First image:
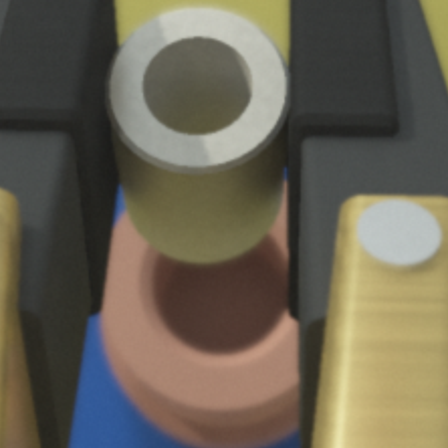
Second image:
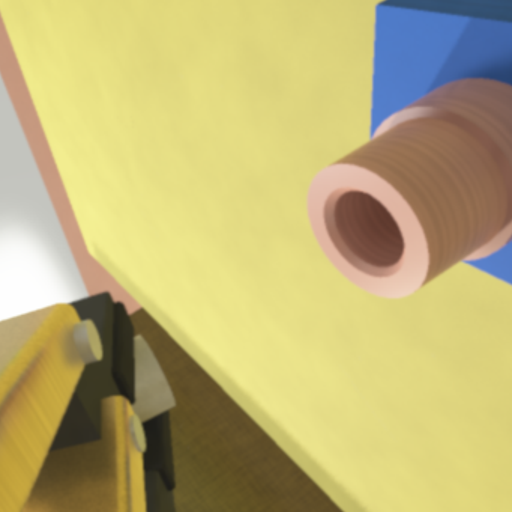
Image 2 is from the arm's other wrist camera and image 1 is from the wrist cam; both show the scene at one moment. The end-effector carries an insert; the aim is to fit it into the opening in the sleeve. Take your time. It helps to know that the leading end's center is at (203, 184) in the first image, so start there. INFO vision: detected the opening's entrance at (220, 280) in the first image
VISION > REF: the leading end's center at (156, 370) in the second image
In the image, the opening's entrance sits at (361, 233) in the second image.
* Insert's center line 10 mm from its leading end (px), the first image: (200, 130)

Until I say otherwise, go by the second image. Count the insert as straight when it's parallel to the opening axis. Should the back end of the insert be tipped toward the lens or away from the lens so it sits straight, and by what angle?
Toward the lens, 6°

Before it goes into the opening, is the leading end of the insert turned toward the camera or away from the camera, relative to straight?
toward
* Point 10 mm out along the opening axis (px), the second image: (319, 259)

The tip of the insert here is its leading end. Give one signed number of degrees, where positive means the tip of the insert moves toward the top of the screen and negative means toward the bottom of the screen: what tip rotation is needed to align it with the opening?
6

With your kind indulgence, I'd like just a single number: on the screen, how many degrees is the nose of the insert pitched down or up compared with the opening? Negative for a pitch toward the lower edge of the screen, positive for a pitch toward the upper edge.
-6°

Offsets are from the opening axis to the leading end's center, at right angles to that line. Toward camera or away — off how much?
1.3 mm toward the camera.
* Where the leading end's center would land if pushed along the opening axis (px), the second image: (368, 235)
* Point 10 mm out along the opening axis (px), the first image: (218, 261)

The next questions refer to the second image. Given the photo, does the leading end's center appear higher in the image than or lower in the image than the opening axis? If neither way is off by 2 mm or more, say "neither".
neither

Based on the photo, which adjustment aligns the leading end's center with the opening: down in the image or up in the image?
Up
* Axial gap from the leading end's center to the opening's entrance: 47.0 mm
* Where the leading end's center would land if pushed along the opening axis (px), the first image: (220, 295)

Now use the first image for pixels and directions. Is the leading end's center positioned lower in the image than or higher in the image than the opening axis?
Lower

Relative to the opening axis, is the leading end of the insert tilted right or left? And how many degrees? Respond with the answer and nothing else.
1° left
